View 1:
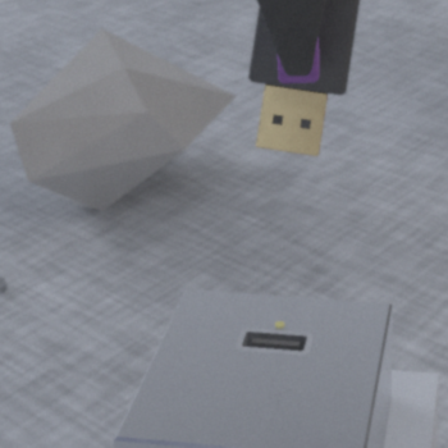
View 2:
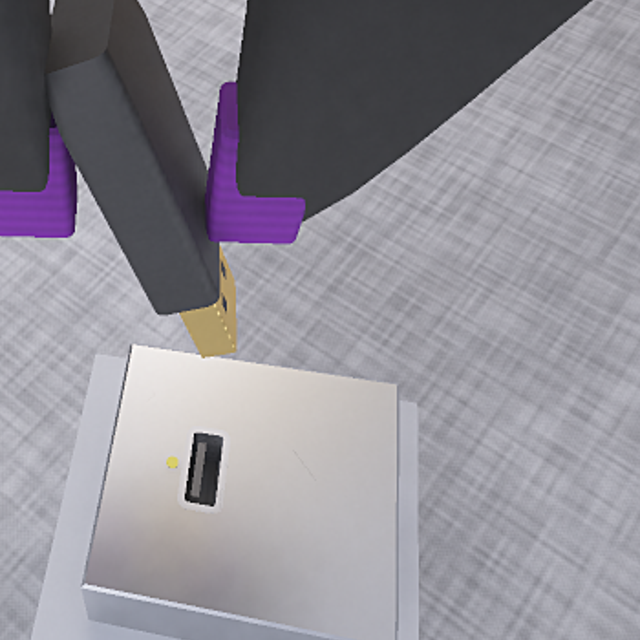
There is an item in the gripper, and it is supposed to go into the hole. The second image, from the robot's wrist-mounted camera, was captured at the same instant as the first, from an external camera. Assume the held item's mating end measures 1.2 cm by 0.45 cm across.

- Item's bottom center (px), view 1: (287, 150)
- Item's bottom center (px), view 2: (219, 319)
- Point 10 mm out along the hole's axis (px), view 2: (208, 444)
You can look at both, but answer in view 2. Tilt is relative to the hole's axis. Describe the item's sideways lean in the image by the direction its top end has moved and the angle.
Left, 22°
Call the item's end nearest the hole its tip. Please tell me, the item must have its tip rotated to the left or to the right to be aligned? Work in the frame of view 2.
To the left.
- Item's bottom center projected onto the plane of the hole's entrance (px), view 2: (198, 448)
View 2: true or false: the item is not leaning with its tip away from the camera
true
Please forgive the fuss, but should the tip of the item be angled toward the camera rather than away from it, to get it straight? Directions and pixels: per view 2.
No
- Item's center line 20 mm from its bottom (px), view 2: (166, 205)
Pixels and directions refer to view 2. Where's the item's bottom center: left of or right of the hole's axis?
Left
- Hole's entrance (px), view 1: (274, 341)
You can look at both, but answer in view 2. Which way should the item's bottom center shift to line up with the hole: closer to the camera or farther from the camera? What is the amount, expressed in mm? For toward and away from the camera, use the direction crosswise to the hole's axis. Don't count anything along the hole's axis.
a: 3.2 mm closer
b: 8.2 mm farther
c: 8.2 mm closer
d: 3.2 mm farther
a
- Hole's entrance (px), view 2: (204, 468)
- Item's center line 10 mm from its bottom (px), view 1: (295, 98)
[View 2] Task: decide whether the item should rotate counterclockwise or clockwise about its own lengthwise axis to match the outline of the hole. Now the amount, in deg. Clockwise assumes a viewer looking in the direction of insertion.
8° clockwise
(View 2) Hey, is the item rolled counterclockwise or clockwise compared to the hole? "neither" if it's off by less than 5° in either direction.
Counterclockwise
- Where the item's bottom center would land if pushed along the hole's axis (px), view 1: (292, 338)
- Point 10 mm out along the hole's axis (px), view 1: (273, 298)
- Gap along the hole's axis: 41.8 mm
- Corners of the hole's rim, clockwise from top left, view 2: (194, 431), (223, 436), (215, 507), (183, 501)
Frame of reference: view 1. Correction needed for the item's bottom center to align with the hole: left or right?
Left
